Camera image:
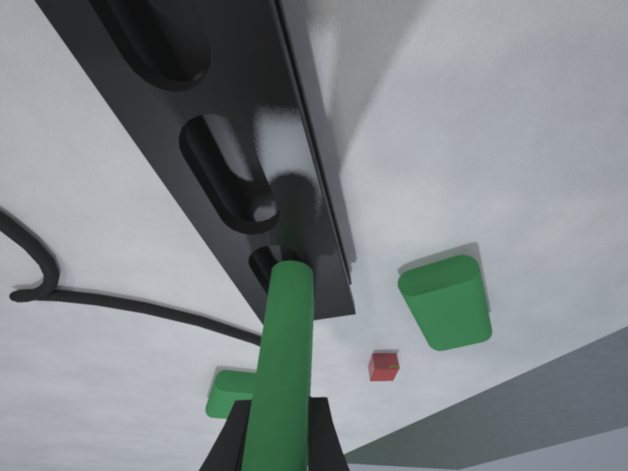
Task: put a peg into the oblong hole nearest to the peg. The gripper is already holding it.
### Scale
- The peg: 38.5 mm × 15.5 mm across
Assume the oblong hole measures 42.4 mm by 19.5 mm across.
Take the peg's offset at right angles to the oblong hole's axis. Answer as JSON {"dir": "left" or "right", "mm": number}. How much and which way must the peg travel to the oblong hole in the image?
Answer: {"dir": "left", "mm": 4.3}

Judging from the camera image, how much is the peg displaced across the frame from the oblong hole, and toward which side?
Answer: 4.3 mm toward the right

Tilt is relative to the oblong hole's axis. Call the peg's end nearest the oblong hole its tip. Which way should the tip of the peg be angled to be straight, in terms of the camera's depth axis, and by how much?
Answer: Away from the camera, 3.7°

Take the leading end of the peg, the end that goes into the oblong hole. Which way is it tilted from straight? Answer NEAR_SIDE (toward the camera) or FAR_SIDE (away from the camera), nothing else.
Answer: NEAR_SIDE

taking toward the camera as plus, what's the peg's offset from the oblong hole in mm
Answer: -3.4 mm

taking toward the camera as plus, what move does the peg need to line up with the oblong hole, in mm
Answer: +3.4 mm

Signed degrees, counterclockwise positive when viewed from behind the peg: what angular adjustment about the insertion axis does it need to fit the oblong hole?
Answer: +12.2

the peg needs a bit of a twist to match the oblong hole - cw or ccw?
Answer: ccw

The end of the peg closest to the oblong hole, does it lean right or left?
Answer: It leans right.

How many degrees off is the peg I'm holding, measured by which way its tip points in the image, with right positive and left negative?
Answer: 3.3°

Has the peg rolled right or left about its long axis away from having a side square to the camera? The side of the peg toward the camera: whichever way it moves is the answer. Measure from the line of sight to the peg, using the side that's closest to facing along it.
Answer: Left

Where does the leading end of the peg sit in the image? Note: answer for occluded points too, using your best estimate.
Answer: x=294, y=289

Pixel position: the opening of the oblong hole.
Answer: x=283, y=281

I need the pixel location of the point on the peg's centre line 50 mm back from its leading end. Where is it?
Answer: x=281, y=433

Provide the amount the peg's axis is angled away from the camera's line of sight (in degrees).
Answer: 58.4°

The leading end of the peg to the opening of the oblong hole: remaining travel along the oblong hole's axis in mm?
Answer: 1.5 mm

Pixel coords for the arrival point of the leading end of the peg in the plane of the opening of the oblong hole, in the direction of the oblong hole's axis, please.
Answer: x=294, y=286

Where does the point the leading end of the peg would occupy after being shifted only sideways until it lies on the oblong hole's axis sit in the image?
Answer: x=283, y=284
